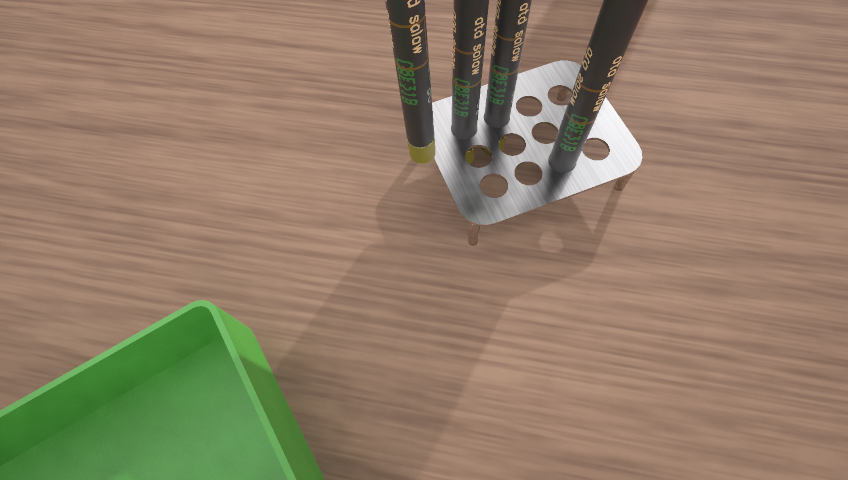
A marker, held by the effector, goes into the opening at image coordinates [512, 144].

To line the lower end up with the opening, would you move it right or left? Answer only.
Right
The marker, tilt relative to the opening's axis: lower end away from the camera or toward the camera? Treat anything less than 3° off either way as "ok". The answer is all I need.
ok
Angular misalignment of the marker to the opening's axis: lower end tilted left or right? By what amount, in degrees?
Right, 1°
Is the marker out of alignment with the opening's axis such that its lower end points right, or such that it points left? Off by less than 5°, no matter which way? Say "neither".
neither
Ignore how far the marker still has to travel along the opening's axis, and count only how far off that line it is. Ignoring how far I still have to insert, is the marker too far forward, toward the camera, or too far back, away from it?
It's too far forward.
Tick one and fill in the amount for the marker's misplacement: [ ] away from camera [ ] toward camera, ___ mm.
Toward camera, 9.4 mm
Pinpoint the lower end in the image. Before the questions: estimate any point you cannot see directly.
[422, 153]
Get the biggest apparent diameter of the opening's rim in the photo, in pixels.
28 px
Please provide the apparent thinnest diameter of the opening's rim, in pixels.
22 px
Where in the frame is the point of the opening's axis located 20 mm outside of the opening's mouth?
[517, 118]
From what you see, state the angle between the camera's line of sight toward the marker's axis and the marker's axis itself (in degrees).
35°
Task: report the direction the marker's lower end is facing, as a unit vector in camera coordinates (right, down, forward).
[0.06, 0.42, 0.91]
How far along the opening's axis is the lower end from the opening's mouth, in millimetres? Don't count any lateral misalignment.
1.3 mm
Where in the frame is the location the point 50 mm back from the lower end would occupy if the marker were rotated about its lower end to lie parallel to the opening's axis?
[417, 80]
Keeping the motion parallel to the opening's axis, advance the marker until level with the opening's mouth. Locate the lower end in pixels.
[422, 155]
